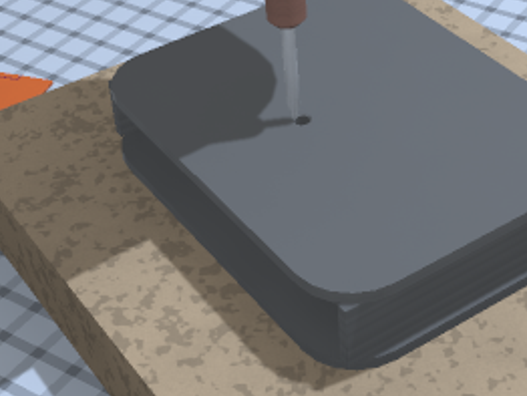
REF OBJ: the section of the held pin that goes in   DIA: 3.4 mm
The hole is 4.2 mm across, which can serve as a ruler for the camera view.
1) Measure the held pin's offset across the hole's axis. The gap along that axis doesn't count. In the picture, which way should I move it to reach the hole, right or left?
right
